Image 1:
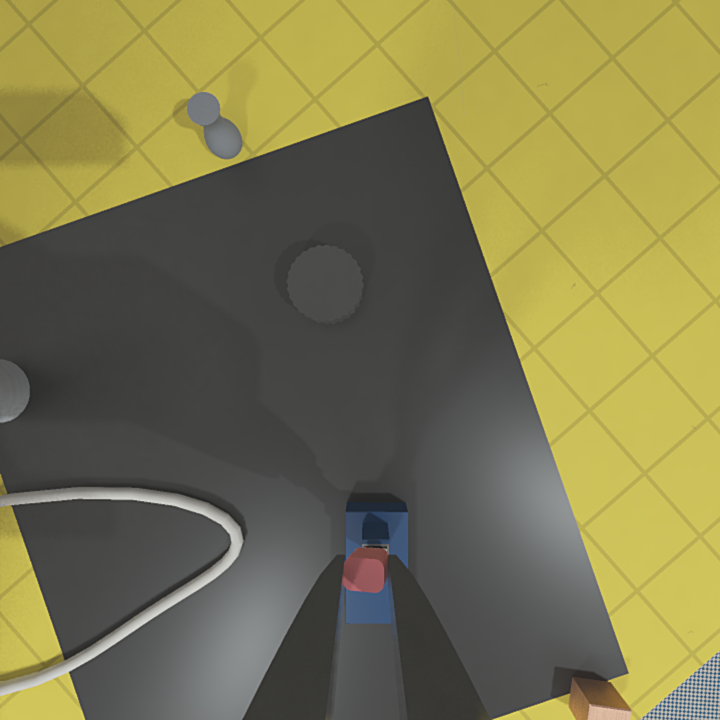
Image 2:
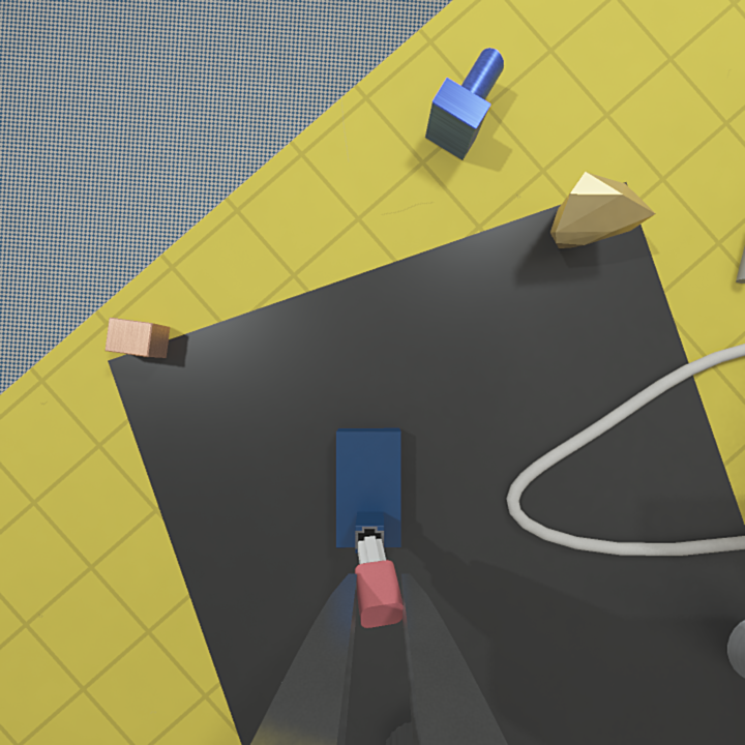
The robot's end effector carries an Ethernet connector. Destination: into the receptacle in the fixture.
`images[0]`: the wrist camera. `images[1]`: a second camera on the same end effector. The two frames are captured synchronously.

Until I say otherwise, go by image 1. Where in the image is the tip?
(375, 555)

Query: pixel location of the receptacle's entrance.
(375, 552)

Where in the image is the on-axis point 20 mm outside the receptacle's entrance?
(376, 578)

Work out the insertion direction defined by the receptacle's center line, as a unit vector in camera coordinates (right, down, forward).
[0.01, 0.00, 1.00]

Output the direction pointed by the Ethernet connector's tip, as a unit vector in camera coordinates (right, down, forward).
[0.17, 0.33, 0.93]

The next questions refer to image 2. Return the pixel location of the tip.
(369, 544)

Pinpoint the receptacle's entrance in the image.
(369, 539)

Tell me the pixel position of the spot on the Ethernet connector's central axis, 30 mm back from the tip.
(379, 602)

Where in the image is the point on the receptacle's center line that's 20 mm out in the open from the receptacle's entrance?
(368, 561)

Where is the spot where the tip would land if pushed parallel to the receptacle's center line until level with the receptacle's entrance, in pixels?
(369, 541)

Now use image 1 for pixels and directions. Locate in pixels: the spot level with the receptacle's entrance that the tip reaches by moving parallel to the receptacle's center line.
(375, 551)

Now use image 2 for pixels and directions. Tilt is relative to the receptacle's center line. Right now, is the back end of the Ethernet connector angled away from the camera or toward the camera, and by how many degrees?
Away from the camera, 19.1 degrees

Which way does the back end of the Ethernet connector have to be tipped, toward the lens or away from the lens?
Toward the lens

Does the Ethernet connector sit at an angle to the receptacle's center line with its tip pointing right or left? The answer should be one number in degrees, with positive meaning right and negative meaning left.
-10.5

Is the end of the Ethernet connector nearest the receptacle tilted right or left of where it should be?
left

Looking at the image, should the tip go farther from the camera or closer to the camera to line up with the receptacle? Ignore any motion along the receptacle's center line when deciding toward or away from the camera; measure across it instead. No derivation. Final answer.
closer
